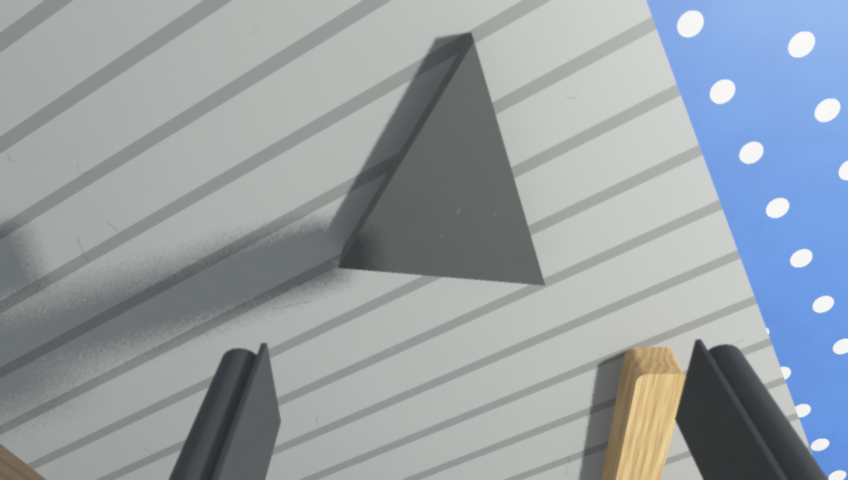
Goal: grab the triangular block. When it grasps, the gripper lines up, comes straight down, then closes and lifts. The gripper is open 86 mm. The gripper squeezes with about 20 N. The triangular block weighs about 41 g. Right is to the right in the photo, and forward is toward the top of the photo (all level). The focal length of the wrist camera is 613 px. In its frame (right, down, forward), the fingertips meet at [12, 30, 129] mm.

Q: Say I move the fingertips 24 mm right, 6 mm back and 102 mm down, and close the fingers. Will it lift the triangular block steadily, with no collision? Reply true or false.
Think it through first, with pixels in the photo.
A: Open fingertips: [405, 199] and [644, 196]
Their height above the table: 4 mm
Way in: a finger hits the triangular block at [400, 182].
Answer: false
